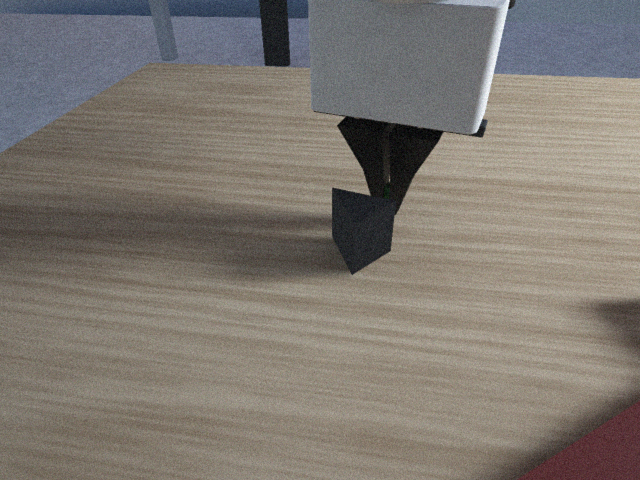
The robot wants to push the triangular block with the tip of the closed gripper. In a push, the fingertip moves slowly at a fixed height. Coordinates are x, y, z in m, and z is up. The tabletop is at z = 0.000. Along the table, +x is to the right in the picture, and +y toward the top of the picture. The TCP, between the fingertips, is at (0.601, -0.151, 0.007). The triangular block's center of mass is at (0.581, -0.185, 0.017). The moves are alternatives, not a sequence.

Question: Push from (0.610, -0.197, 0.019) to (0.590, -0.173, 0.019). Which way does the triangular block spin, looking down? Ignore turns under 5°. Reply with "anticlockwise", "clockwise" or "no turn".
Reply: anticlockwise

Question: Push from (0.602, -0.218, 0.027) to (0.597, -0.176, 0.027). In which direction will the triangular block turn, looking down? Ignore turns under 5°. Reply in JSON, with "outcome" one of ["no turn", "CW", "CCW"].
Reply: {"outcome": "CCW"}

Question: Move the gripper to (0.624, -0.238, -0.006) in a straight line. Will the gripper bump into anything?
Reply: Yes.
